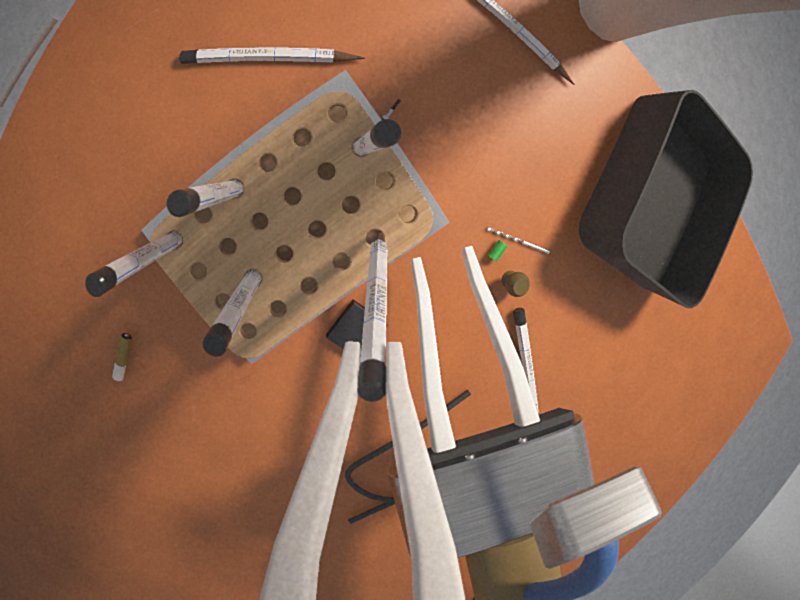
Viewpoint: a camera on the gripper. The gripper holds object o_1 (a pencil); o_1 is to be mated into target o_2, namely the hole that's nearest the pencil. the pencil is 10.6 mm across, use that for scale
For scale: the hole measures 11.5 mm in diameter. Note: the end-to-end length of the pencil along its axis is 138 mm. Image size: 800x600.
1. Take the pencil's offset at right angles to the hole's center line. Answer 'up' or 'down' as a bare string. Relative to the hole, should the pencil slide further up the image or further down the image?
down
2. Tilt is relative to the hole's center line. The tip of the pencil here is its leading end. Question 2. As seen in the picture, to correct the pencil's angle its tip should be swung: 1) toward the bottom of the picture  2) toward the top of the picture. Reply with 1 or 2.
1
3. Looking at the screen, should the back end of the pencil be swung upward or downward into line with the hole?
upward
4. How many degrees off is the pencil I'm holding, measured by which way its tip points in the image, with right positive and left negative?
8.7°
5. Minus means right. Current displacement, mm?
-2.9 mm
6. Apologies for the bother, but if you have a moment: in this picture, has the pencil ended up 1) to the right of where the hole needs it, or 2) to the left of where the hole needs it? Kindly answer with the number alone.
1
